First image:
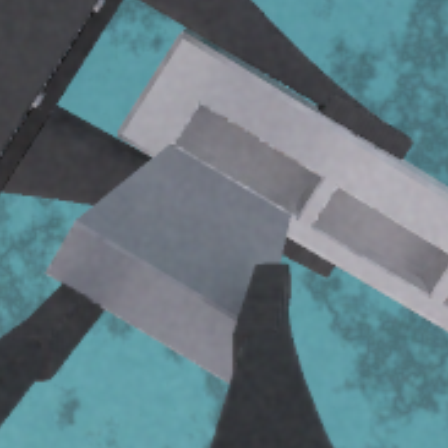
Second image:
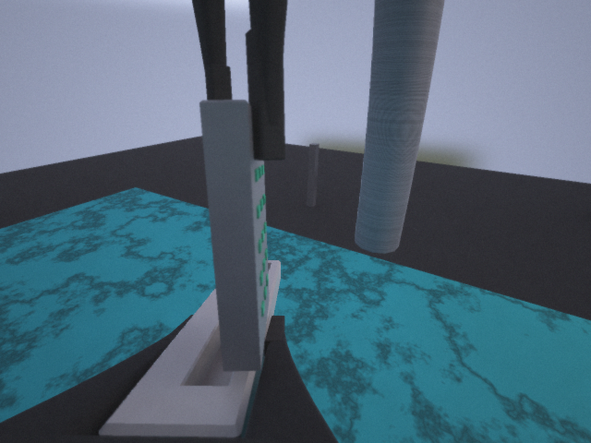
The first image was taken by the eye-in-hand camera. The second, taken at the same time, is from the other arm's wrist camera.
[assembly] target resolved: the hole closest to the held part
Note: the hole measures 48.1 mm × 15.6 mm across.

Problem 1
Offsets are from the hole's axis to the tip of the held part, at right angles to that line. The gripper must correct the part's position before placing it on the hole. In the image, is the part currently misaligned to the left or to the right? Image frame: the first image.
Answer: To the left

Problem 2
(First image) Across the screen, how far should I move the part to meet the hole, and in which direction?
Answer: 8.1 mm to the right

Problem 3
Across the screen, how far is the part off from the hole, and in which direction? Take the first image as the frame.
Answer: 8.1 mm to the left

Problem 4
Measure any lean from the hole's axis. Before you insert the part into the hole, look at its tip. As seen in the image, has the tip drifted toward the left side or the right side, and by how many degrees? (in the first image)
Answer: The right side, 7 degrees

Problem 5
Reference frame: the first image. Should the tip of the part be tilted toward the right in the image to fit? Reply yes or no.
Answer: no

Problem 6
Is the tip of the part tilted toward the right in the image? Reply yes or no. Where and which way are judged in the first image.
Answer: yes

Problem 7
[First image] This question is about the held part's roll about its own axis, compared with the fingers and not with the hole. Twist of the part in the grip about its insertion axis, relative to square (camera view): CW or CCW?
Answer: CW

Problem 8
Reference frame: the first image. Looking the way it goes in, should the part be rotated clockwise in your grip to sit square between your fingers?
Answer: No

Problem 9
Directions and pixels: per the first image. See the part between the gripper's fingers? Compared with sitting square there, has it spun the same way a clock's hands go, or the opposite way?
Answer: It has spun the same way as a clock's hands, by 32°.

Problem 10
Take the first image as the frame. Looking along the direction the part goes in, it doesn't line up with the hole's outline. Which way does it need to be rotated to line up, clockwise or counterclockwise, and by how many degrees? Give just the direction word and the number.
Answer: clockwise 2

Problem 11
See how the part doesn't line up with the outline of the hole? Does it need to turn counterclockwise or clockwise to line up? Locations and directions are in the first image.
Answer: clockwise

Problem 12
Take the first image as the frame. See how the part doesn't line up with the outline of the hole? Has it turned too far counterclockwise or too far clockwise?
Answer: counterclockwise

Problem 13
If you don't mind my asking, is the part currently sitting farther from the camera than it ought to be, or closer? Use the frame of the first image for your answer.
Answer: farther

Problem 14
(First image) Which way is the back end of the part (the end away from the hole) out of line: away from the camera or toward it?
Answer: Toward it
